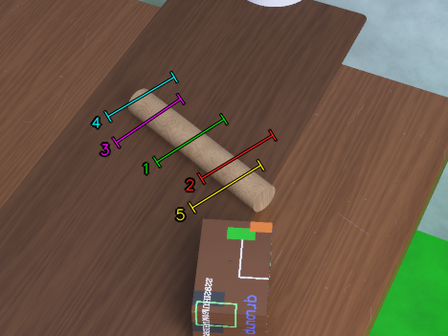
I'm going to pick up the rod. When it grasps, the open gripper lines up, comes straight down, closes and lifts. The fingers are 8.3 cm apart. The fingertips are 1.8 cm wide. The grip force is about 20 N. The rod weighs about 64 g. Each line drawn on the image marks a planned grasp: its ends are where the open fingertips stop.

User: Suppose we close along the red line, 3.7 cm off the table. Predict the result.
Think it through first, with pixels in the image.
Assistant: Open fingertips: (201, 178) and (272, 135)
Way in: clear.
Between the pads: nothing. They close 0.9 cm short of it.
Answer: The fingers miss it, and close on air.
